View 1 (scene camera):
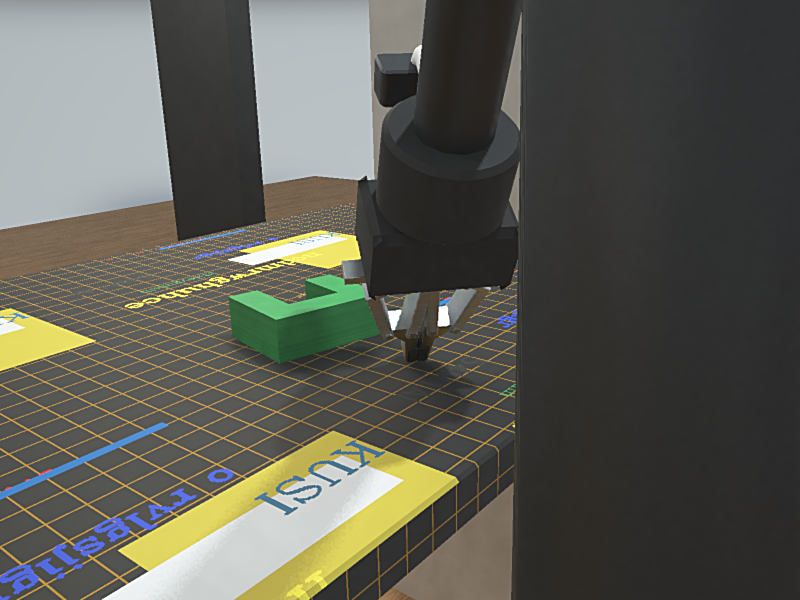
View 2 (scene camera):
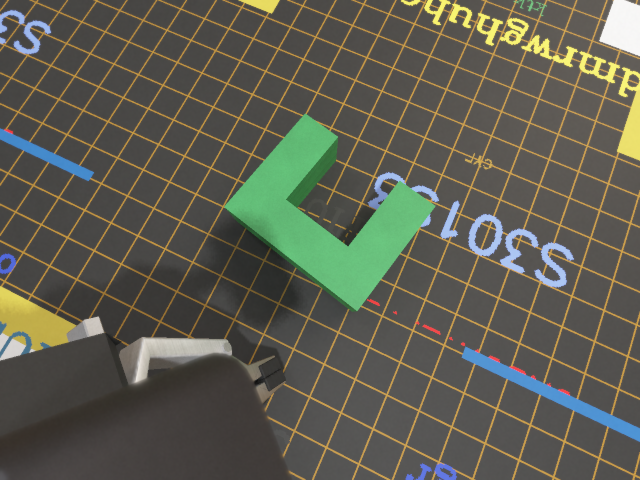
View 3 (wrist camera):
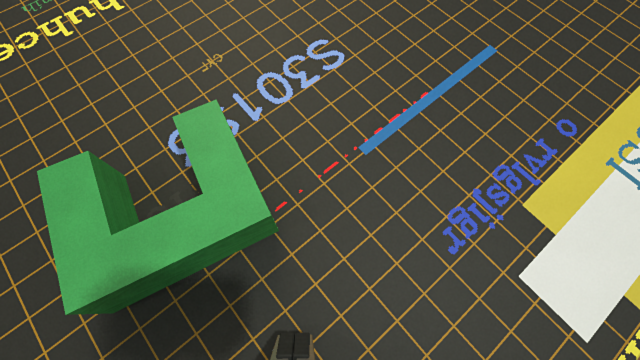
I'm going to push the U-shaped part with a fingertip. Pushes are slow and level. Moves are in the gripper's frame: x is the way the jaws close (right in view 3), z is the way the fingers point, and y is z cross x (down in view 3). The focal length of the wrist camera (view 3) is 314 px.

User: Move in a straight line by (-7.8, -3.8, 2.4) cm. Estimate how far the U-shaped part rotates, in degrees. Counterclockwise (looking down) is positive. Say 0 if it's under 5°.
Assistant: -28
